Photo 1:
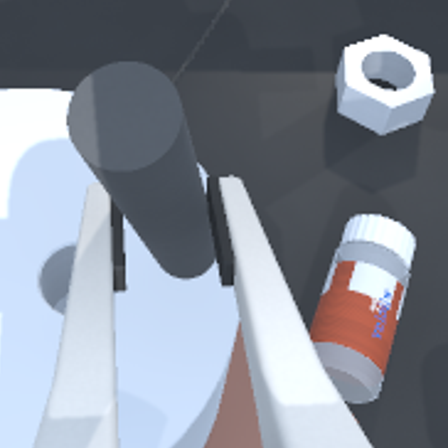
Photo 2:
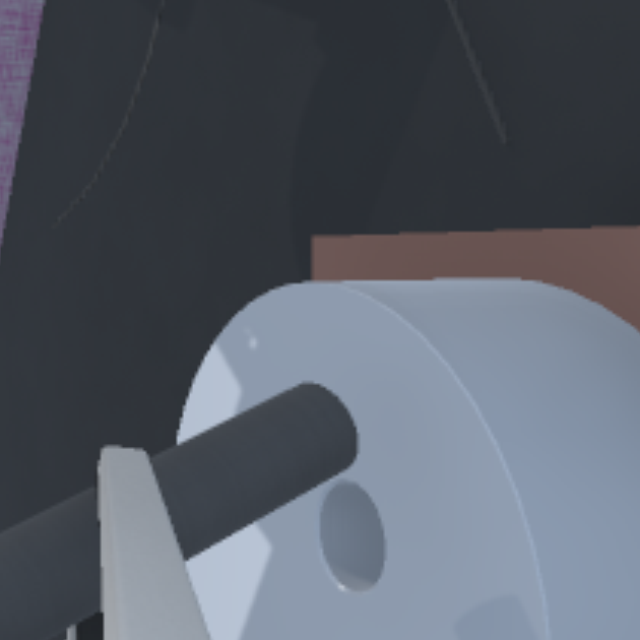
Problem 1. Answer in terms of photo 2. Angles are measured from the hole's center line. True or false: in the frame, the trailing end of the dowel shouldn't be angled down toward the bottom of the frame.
True
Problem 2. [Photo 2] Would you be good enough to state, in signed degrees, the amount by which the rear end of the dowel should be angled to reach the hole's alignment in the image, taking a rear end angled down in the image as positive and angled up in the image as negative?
-18.7°
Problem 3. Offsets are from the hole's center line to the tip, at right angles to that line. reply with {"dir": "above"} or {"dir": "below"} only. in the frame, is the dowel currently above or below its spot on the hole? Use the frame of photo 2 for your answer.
{"dir": "above"}
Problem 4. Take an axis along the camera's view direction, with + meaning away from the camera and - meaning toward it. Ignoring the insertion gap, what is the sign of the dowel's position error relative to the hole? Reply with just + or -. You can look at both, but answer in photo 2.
-
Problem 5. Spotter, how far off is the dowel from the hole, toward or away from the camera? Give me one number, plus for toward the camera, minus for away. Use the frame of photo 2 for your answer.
+16 mm
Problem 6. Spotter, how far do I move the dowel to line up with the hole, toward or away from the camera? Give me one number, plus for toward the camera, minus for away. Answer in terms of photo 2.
-16 mm
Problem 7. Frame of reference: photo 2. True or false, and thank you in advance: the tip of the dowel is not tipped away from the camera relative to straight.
False
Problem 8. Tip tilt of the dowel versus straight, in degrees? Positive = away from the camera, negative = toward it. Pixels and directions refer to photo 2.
+6.7°
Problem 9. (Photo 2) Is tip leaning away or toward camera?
away
